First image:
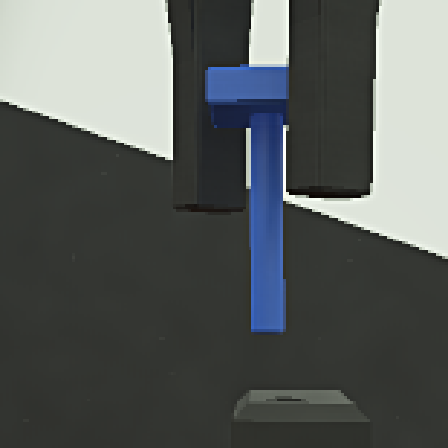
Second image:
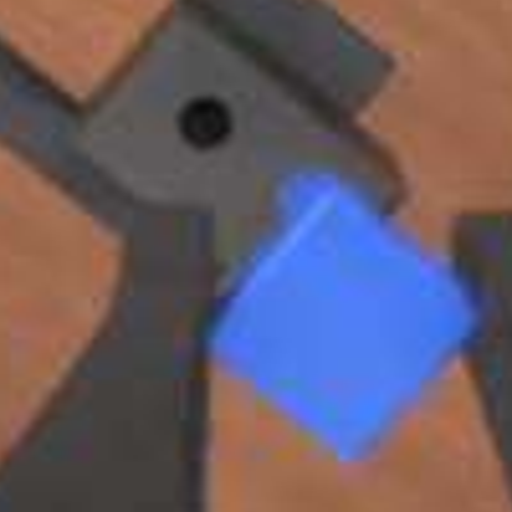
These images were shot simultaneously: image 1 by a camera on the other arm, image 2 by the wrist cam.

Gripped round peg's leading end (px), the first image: [267, 332]
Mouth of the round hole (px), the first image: [286, 399]
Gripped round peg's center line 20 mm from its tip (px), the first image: [266, 173]
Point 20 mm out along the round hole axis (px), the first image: [288, 228]
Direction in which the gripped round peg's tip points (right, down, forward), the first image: [0.01, 1.00, 0.07]
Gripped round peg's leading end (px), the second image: [305, 195]
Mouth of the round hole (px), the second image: [205, 123]
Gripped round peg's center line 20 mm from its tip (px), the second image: [327, 274]
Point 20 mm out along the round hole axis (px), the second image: [205, 190]
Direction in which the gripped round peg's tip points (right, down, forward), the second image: [-0.05, -0.21, 0.98]
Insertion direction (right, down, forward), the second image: [-0.03, -0.21, 0.98]
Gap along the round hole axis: 7.7 mm
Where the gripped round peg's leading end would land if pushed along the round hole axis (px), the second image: [301, 169]
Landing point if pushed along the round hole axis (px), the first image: [267, 393]
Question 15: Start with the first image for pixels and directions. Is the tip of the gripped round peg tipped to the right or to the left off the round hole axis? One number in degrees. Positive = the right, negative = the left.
1
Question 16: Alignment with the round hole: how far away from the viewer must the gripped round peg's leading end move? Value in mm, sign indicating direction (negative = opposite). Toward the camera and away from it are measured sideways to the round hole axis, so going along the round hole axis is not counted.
-9.1
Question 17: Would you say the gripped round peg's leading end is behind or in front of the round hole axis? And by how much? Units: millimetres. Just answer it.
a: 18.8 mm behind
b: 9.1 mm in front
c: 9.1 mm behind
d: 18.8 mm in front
c
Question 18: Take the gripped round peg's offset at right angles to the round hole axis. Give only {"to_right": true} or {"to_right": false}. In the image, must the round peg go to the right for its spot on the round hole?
{"to_right": true}
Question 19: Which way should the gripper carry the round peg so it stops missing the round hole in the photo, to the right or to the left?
It should carry it to the right.
